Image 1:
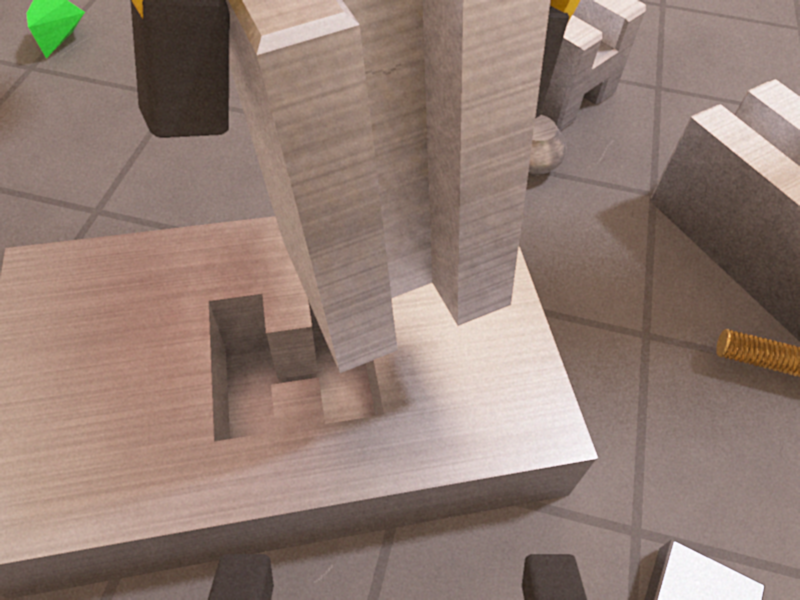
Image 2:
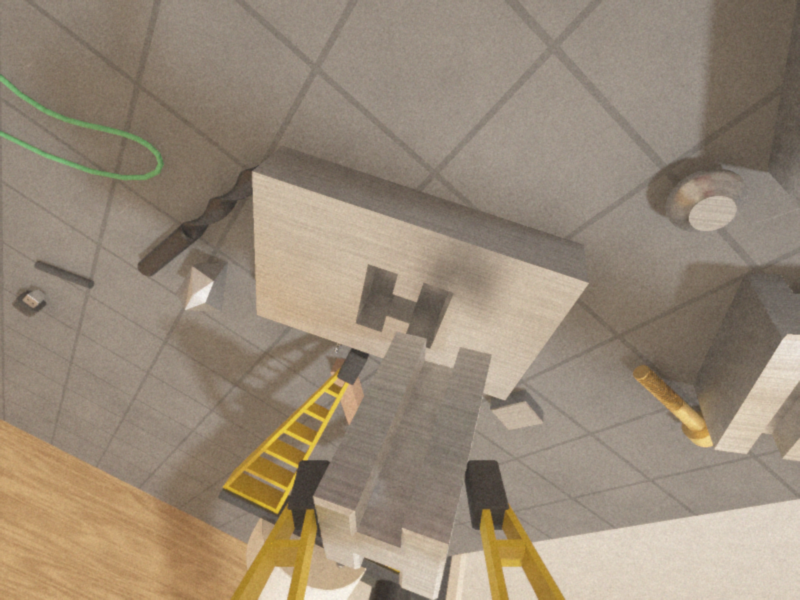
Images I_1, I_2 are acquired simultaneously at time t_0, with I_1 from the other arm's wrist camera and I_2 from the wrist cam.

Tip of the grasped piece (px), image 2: (440, 373)
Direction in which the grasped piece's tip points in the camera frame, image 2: [0.32, -0.58, 0.75]
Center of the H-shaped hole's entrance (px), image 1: (292, 354)
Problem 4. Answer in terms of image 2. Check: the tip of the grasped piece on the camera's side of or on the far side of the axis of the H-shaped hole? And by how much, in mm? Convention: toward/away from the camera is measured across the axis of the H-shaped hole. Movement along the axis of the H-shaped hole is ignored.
Far side, 1.5 mm
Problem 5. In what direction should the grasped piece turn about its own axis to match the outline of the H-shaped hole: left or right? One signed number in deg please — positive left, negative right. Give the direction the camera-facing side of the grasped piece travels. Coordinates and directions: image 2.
-12
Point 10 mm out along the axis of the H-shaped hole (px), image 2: (395, 325)
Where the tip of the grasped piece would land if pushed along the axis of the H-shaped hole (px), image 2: (450, 326)
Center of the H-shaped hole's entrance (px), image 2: (401, 309)
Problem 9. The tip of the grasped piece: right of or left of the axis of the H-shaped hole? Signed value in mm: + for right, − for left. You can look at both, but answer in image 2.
22.6
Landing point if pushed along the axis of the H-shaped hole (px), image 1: (389, 341)
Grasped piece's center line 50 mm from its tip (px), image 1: (367, 58)
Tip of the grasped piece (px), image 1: (392, 275)
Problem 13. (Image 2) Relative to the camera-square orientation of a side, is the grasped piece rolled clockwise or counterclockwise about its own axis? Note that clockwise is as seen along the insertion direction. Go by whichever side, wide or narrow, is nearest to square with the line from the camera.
Counterclockwise
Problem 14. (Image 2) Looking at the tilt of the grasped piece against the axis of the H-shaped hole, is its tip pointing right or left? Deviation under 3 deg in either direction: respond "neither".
Right
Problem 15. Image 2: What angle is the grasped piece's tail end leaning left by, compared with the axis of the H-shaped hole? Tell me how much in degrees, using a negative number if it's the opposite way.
5
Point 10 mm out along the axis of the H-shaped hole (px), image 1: (287, 332)
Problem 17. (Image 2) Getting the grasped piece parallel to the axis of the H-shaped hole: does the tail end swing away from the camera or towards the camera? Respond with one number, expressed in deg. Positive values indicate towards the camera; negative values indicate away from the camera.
-3
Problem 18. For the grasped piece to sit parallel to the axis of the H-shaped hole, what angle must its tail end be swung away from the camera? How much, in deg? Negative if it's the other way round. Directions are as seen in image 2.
3
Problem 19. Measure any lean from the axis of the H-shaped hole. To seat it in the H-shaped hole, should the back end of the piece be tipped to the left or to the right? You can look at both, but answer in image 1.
right
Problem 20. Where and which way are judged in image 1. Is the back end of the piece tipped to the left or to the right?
left
